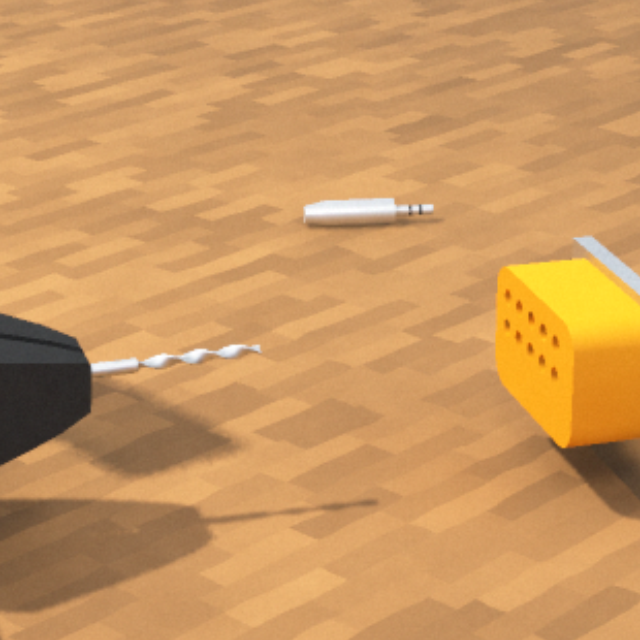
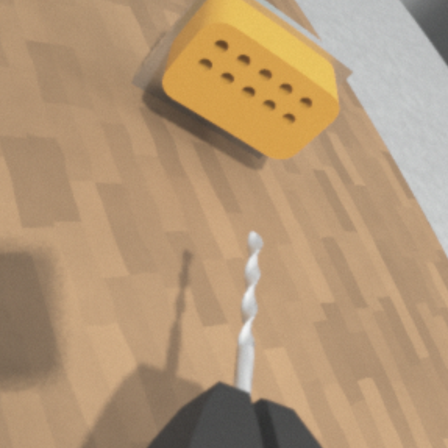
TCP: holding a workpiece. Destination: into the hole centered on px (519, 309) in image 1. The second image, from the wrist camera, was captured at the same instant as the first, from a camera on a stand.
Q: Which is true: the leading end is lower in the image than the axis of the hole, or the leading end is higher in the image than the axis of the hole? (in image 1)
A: lower
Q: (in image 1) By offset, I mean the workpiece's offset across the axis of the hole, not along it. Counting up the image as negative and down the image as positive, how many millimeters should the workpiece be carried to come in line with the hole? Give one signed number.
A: -3 mm
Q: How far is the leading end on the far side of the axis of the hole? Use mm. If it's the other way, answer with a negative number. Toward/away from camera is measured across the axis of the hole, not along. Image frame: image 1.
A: -6
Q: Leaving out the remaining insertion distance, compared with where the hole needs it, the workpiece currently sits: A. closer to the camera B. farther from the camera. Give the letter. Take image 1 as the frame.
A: A
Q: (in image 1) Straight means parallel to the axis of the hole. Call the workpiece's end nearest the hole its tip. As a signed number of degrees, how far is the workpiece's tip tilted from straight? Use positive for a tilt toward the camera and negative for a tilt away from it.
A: +2°
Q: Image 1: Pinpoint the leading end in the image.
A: (259, 348)
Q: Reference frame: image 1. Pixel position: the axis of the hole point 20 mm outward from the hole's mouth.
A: (446, 316)
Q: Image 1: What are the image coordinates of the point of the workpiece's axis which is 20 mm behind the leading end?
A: (179, 359)
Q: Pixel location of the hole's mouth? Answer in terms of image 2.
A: (243, 60)
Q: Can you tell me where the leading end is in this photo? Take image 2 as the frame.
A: (255, 236)
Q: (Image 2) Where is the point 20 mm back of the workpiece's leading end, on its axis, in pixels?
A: (249, 305)
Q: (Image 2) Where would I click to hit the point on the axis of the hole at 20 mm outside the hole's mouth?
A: (240, 95)
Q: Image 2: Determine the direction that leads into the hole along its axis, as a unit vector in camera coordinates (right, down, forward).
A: [0.02, -0.82, 0.57]
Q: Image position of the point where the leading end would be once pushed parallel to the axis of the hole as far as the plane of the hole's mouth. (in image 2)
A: (260, 73)
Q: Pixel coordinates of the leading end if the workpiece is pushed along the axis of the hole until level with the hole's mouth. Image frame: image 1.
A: (529, 320)
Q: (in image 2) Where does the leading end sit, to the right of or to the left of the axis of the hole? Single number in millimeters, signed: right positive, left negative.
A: 6
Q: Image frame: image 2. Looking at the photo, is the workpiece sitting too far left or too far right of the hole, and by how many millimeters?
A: Too far right, 6 mm
